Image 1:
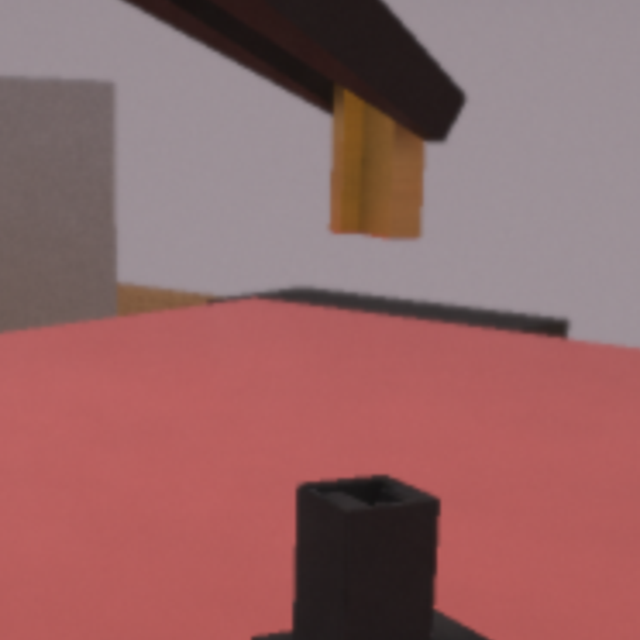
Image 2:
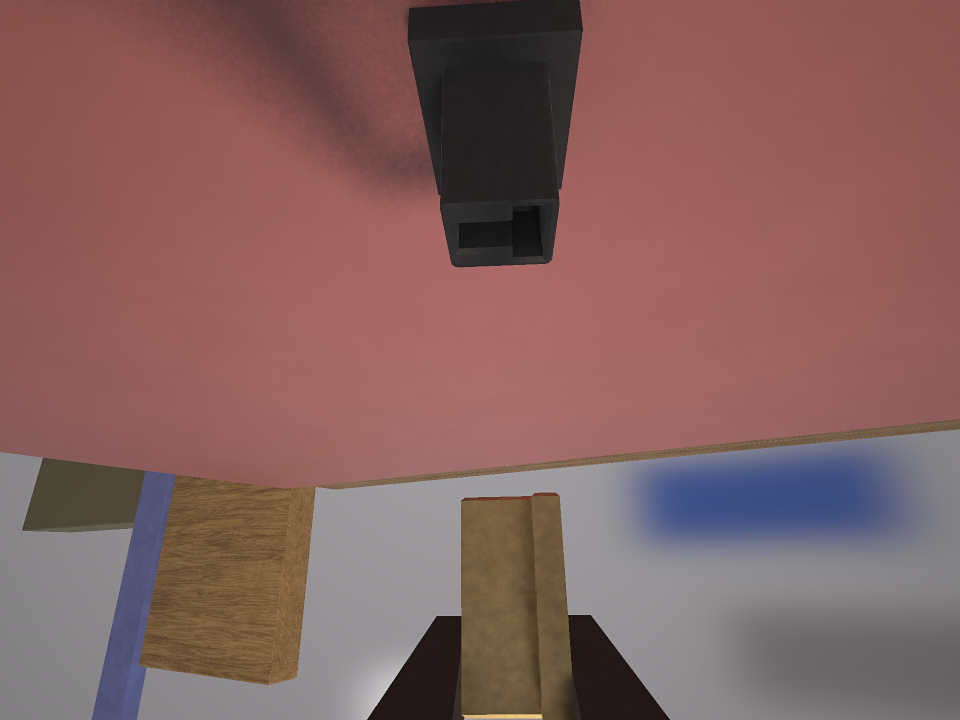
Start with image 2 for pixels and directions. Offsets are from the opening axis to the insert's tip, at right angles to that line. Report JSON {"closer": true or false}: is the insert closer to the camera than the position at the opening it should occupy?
{"closer": false}

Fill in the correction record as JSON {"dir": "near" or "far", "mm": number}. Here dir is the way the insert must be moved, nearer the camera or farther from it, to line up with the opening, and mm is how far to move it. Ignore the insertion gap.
{"dir": "near", "mm": 1}

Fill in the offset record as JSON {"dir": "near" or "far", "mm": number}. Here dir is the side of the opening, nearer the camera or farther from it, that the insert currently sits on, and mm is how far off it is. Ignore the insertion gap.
{"dir": "far", "mm": 1}
